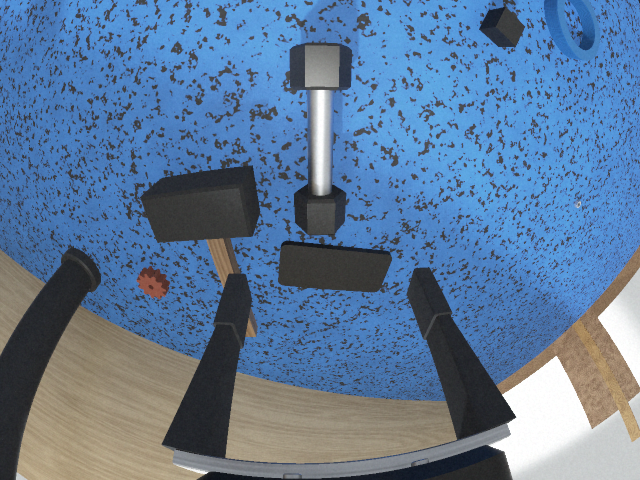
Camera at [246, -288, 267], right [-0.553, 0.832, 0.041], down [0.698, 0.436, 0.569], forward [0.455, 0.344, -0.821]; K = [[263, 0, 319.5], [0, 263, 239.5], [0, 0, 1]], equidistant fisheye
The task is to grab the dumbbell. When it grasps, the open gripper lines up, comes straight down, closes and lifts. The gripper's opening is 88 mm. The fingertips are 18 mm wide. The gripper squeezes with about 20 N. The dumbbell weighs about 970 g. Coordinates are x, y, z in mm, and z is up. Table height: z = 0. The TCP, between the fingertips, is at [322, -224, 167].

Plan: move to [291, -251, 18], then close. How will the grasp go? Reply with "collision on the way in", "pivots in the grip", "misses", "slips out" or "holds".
holds

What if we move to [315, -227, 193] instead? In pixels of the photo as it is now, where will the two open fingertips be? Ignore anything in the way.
[242, 316] and [433, 307]

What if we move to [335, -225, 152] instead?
[244, 281] and [388, 277]

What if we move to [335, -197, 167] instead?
[283, 317] and [423, 309]

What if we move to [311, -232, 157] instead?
[247, 256] and [409, 251]
